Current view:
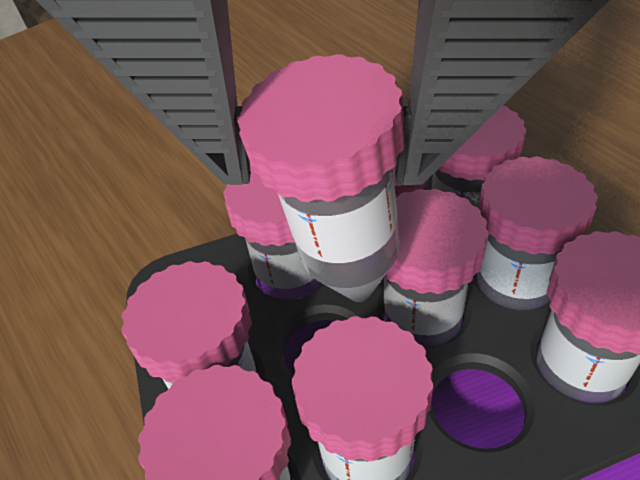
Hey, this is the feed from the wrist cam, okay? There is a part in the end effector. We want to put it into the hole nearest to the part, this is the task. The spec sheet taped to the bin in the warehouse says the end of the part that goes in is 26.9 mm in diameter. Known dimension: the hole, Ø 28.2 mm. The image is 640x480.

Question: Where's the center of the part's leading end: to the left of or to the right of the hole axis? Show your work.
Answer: Tip at [359, 292], hole at [323, 343]
Gap along the axis ≈ 25.9 mm
Pushed straight in, it lands at [362, 339]
Its miss has a component of 39.4 px to the right
Scale that way ≈ 2.99 px/mm
Offset = 39.4 / 2.99 = 13.2 mm
Answer: Right

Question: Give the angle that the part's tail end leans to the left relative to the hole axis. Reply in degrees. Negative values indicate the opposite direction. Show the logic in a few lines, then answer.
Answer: Tip at [359, 292]
50 mm back along its center line: [334, 180]
If it were straight, that would be at [352, 163]
The difference has a component of 19.4 px to the left
At about 4.26 px/mm, that's 19.4 / 4.26 = 4.6 mm
Its tail end leans asin(4.6 / 50) = 5° that way, so its tip points to the right
Answer: 5

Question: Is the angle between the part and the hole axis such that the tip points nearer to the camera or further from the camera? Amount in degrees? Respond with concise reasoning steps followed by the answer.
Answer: Tip at [359, 292]
50 mm back along its center line: [334, 180]
If it were straight, that would be at [352, 163]
The difference has a component of 13.2 px nearer to the camera
At about 2.77 px/mm, that's 13.2 / 2.77 = 4.8 mm
Its tail end leans asin(4.8 / 50) = 6° that way, so its tip points further from the camera
Answer: 6° further
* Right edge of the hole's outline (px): [365, 339]
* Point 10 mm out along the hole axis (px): [320, 326]
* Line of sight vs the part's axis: 32°
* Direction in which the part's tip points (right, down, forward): [0.17, 0.60, 0.78]
